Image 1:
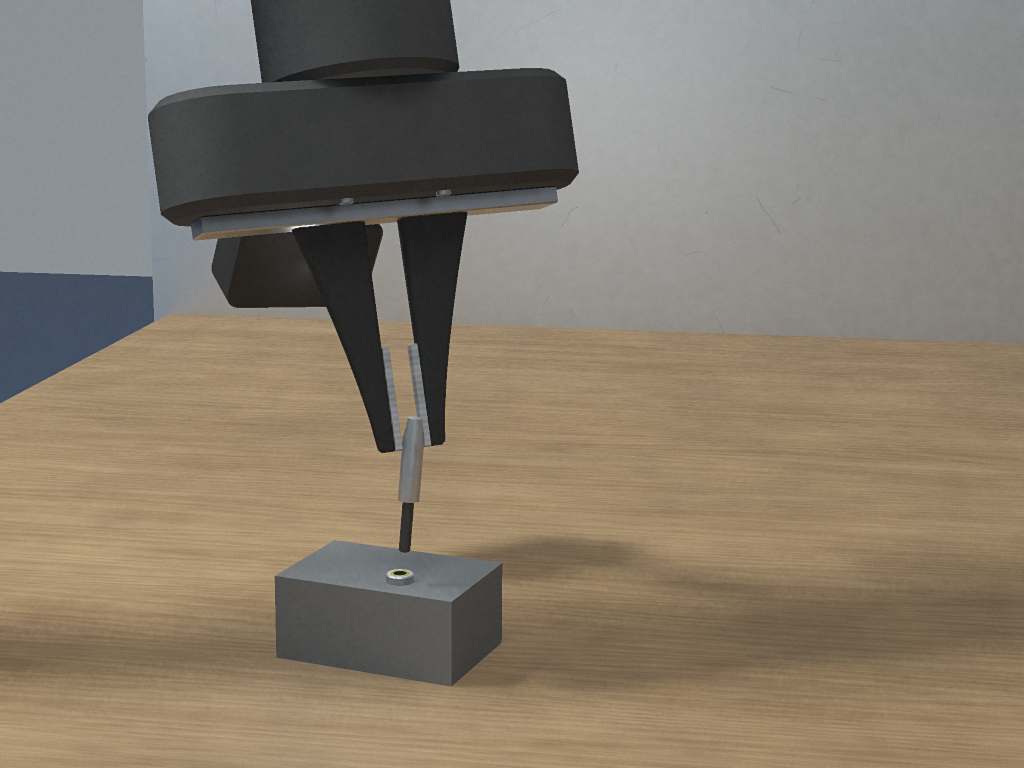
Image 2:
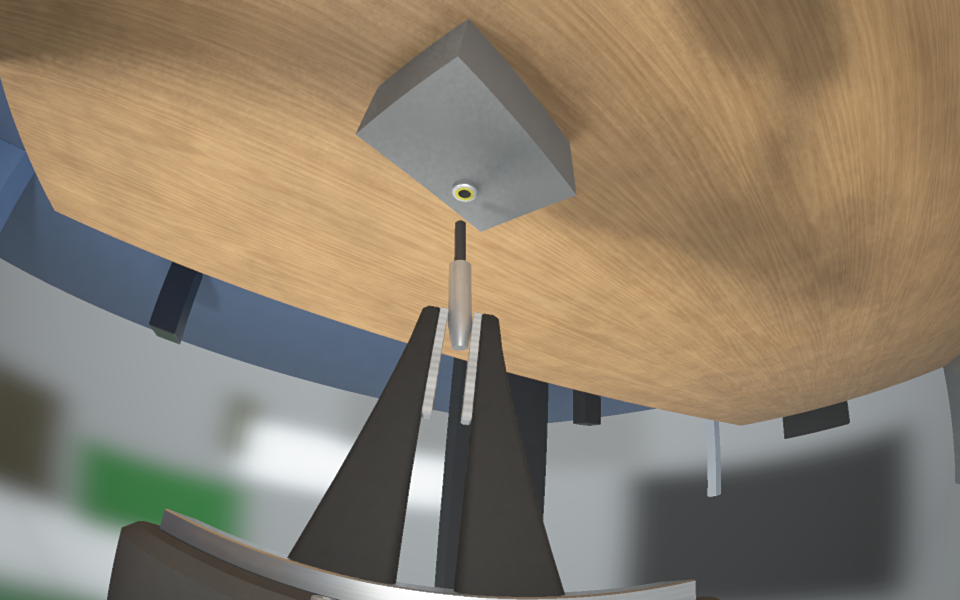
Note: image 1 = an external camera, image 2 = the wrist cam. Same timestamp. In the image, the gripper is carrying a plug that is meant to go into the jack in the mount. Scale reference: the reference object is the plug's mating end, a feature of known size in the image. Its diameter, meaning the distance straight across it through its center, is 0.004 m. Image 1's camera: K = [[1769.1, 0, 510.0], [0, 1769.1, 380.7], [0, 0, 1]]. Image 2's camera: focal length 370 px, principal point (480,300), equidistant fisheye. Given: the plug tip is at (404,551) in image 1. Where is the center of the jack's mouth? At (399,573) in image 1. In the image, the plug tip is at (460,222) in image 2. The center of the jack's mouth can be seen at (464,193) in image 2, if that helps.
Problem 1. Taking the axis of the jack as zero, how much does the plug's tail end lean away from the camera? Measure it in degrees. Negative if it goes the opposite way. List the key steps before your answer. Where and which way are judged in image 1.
If it were straight, the plug would be seen about 72° from end-on
It's seen about 74° from end-on
Its tail end leans 74 - 72 = 2° away from the camera, so its leading end points towards the camera
So: 2
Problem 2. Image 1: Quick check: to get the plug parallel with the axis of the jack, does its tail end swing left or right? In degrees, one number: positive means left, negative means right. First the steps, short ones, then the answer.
Leading end at (404,551)
30 mm back along its center line: (411,465)
If it were straight, that would be at (403,466)
The difference has a component of 7.4 px right
At about 2.98 px/mm, that's 7.4 / 2.98 = 2.5 mm
Its tail end leans asin(2.5 / 30) = 5° that way, so its leading end points left
So: 5
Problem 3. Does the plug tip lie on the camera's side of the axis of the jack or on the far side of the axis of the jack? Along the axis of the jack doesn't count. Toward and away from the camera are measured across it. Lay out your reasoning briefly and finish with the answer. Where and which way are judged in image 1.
Image 1: leading end at (404,551), jack at (399,573)
Image 2: leading end at (460,222), jack at (464,193)
Let g be the gap along the axis, d the offset away from image 1's camera, and s the offset to the right in image 1
s ≈ 1.5 mm
In image 1 it looks 7.3 mm out along the axis: 0.95 g + 0.32 d = 7.3
In image 2 it looks 10.3 mm out along the axis: 0.75 g - 0.63 d + 0.22 s = 10.3
Solving: g = 9.3 mm, d = -4.8 mm
So: camera's side
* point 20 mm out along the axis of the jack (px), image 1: (399,517)
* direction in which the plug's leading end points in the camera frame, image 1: [-0.09, 0.98, 0.17]
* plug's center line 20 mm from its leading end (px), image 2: (460,271)
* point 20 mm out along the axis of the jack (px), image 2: (458,239)
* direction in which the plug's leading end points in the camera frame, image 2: [-0.02, -0.90, 0.43]
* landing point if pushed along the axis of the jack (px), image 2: (462,202)
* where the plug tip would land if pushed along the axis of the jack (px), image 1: (404,577)
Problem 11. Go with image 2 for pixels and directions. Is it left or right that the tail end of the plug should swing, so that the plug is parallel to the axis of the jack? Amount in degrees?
5° left
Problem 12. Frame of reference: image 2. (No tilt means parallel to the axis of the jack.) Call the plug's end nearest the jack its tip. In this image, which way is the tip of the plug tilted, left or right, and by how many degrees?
Left, 5 degrees
